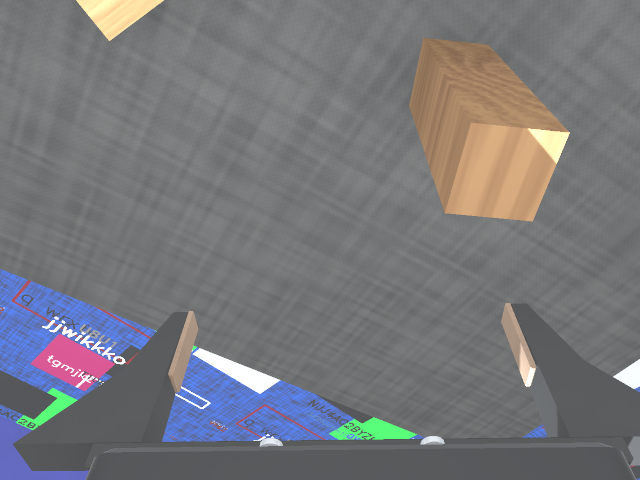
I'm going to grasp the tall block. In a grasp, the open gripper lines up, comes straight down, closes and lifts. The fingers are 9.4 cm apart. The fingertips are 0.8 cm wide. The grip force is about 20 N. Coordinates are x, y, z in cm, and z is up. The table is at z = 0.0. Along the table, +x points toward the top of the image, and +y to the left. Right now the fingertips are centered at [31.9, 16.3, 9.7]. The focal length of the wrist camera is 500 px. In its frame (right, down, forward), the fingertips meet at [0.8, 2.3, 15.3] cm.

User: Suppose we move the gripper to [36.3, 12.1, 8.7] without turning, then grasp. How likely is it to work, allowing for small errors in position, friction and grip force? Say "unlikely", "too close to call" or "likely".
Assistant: unlikely

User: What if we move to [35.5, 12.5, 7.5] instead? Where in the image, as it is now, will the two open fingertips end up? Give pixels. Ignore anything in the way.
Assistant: [319, 187] and [637, 175]

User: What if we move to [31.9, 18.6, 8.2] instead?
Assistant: [139, 287] and [421, 279]

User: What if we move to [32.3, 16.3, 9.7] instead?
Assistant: [194, 310] and [505, 302]

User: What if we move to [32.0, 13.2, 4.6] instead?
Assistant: [304, 227] and [549, 219]

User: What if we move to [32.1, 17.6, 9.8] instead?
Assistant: [155, 318] and [463, 311]

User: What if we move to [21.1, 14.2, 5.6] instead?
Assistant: [287, 416] and [476, 413]
